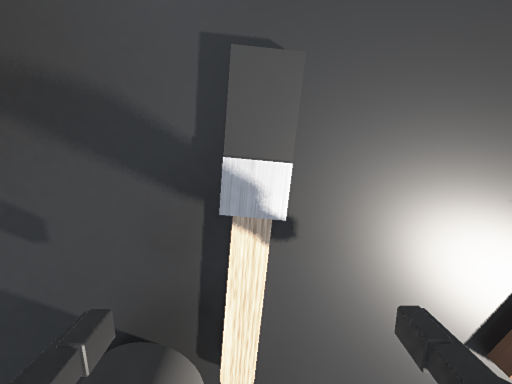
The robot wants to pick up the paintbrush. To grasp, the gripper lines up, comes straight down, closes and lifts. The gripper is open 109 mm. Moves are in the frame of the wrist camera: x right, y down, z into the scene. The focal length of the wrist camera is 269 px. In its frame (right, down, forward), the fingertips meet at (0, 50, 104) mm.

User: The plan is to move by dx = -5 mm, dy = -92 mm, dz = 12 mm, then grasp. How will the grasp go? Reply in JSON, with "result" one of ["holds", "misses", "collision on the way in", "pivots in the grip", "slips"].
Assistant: {"result": "holds"}

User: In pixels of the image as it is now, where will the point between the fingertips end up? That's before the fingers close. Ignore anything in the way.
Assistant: (243, 96)

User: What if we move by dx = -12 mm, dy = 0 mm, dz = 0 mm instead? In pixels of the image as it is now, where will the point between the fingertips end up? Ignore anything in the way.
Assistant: (225, 321)
